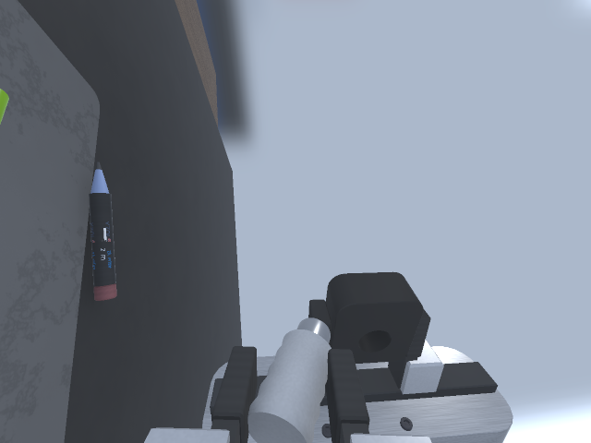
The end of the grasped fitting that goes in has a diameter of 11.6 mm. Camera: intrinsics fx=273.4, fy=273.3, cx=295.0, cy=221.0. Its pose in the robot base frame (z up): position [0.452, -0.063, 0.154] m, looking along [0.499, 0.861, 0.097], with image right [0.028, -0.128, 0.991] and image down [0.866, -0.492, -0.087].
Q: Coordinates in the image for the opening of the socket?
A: (374, 341)
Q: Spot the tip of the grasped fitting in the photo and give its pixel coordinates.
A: (314, 330)
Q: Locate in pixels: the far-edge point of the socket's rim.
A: (376, 351)
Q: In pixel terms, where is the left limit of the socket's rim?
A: (358, 345)
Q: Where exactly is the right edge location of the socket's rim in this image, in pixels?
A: (391, 337)
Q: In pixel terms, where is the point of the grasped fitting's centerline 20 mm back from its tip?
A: (296, 381)
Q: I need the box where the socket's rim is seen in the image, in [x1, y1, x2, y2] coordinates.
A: [358, 330, 391, 352]
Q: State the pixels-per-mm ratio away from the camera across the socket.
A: 1.6
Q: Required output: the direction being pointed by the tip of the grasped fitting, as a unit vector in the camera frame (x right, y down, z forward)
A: [0.32, -0.37, 0.87]
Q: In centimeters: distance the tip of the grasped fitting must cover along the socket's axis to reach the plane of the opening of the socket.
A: 0.4 cm
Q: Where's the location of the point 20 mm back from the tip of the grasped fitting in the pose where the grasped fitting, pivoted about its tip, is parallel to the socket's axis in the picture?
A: (325, 389)
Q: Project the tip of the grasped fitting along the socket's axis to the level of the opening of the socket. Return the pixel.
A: (313, 321)
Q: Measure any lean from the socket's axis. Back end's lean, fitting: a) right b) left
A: b
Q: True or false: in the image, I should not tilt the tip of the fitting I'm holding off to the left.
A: False
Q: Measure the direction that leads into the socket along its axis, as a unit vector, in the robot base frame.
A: [0.00, 1.00, 0.04]
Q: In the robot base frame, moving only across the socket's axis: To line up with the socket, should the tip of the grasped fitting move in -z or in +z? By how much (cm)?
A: +z, 2.5 cm
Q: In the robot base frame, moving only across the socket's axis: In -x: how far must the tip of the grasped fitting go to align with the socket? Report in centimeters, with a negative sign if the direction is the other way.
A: -1.5
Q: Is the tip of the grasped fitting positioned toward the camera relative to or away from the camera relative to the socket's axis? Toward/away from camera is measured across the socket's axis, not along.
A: toward
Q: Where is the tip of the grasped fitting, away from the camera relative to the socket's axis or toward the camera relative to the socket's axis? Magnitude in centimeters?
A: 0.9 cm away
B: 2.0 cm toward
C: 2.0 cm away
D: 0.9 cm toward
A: B
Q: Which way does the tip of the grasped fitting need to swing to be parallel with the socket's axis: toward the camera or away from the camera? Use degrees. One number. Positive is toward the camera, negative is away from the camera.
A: 13.4
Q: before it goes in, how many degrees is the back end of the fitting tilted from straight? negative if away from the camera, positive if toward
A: +13.4°
